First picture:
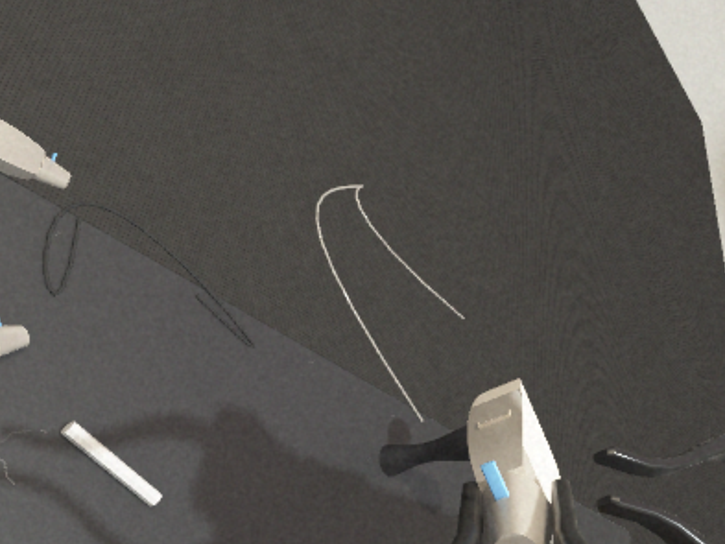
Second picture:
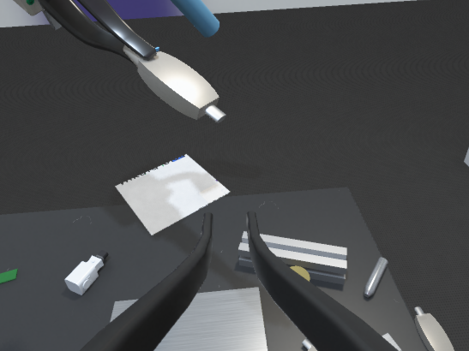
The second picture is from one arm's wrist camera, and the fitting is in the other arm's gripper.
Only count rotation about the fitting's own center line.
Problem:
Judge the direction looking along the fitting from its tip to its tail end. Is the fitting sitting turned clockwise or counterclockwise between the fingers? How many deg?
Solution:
clockwise, 21°

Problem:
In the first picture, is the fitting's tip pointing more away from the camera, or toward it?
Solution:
away
